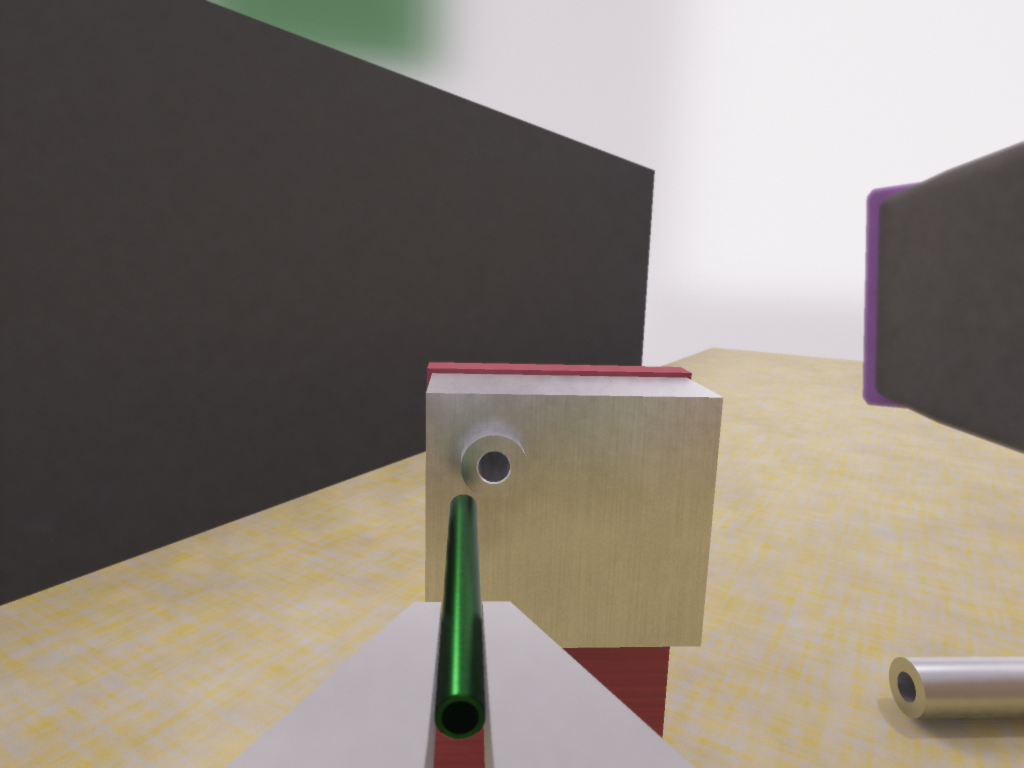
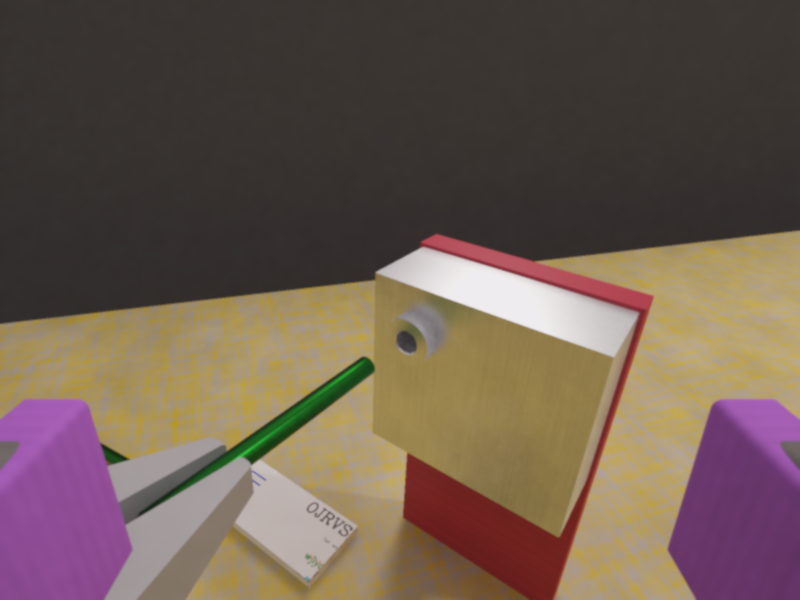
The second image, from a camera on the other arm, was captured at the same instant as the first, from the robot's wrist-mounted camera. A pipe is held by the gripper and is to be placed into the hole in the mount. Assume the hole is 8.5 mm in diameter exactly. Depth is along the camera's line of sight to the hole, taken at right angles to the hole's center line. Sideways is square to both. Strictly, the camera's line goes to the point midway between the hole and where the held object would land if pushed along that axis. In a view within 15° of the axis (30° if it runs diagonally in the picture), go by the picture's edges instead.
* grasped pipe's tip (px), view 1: (463, 507)
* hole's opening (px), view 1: (494, 467)
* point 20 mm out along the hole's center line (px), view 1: (497, 493)
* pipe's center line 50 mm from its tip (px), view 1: (461, 610)
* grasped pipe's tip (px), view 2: (367, 365)
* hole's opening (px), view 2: (405, 342)
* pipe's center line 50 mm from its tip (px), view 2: (248, 451)
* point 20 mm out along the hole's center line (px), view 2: (368, 370)
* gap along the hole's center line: 11 mm
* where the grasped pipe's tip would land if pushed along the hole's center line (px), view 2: (386, 351)
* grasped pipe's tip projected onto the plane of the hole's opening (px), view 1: (463, 492)

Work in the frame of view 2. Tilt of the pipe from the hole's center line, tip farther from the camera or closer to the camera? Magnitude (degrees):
0°

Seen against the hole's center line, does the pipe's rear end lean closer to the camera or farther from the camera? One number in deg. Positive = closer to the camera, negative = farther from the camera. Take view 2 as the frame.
0

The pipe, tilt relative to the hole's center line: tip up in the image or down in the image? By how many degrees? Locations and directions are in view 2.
0°

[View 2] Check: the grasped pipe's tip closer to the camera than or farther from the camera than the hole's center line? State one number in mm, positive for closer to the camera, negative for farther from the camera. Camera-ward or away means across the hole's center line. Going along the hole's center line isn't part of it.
-10

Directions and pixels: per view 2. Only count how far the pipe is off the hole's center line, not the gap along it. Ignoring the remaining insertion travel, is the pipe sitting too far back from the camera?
Yes.
